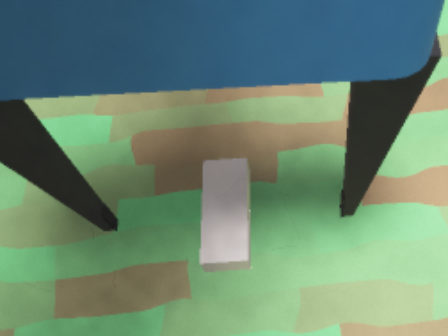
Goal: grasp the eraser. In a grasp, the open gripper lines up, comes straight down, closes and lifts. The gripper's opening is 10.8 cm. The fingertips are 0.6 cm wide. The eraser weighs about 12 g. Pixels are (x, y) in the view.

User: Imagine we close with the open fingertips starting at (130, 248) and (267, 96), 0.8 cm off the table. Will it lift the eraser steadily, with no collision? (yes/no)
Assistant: no
